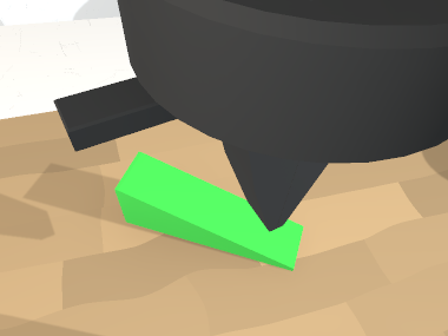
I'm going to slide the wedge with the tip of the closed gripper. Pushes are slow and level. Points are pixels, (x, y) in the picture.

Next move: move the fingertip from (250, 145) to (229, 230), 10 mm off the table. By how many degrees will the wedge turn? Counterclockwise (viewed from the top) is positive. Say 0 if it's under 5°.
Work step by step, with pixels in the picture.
In the picture, it goes mostly down.
The center of mass is at (191, 209).
The push's line passes right of the center of mass.
Pushing down, right of the center of mass, turns it clockwise.
Answer: -32
